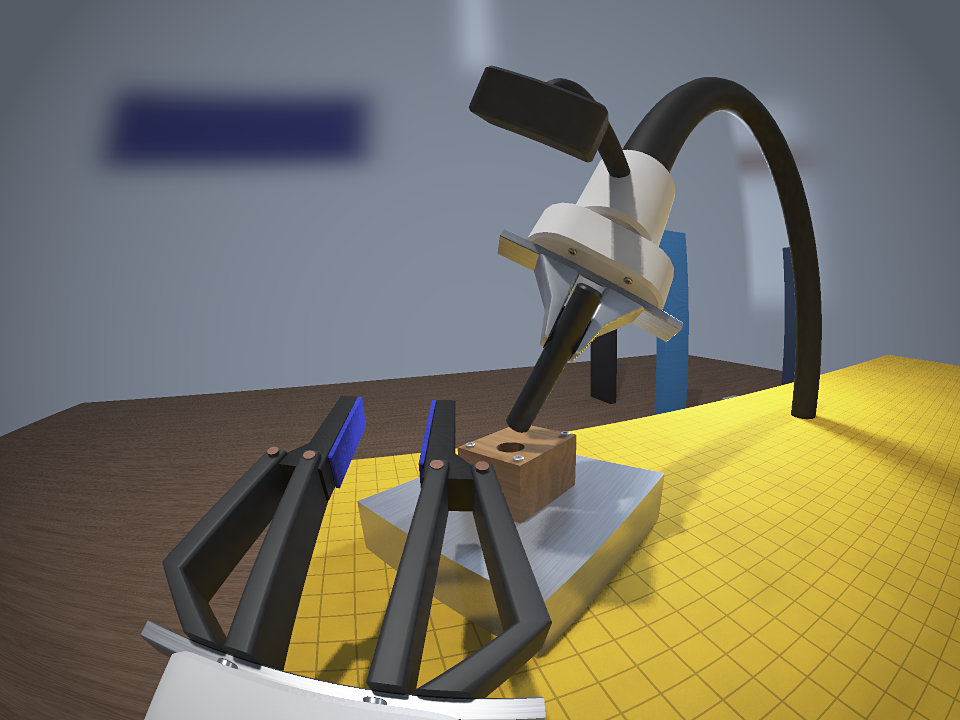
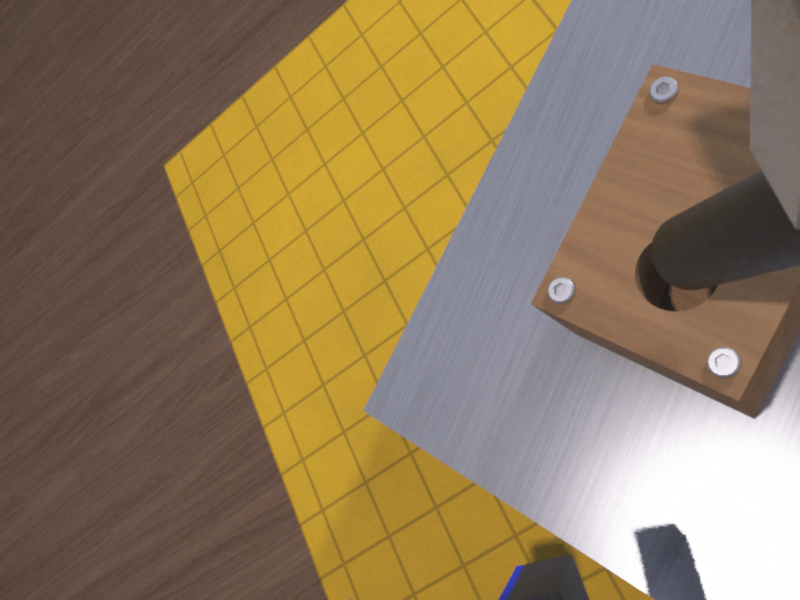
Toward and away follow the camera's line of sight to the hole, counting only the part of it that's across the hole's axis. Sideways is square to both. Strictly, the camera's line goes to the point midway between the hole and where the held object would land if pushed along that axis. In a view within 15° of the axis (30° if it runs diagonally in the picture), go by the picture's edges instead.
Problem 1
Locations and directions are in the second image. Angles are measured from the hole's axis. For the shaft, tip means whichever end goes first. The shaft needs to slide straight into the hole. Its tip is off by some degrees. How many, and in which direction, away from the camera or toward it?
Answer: 22 degrees, away from the camera.
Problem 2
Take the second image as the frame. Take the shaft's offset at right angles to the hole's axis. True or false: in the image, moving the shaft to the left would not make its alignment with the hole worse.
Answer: True
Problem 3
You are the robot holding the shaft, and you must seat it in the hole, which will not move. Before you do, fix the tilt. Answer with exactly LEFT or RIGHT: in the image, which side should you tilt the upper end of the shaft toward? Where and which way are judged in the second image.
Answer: LEFT
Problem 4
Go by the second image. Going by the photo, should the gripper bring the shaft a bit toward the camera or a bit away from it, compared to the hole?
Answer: A bit away from the camera, 2.1 mm.
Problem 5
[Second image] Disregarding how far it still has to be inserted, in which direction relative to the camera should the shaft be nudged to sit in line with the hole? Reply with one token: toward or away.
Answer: away
